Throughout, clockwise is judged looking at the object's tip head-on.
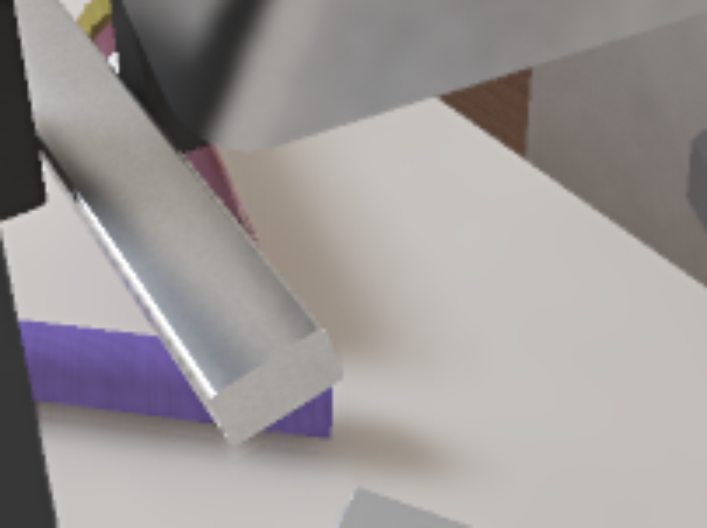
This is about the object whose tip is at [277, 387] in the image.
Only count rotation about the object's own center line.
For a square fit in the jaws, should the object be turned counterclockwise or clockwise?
clockwise

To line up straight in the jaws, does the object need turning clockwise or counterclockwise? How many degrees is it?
clockwise, 13.2 degrees
